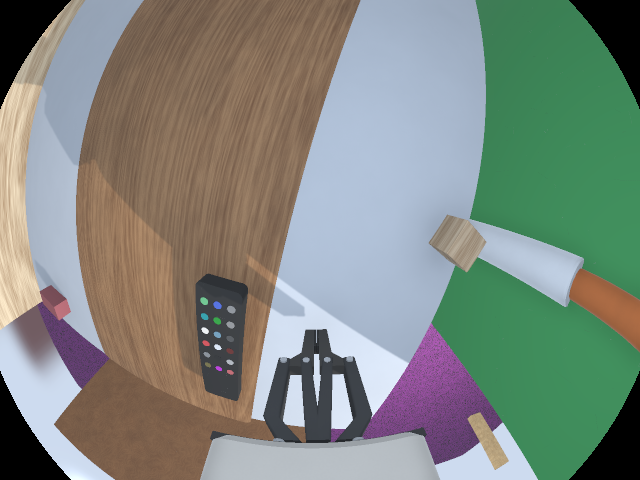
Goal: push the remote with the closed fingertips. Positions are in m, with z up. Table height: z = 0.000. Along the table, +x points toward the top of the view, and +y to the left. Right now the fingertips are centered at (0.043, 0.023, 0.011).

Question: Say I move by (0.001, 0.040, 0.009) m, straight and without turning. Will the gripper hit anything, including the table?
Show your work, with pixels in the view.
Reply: Path of the gripper's tip: (316, 333) to (266, 338)
Height above the table: 0.011 m to 0.019 m
Nothing is in the way.
Answer: No.
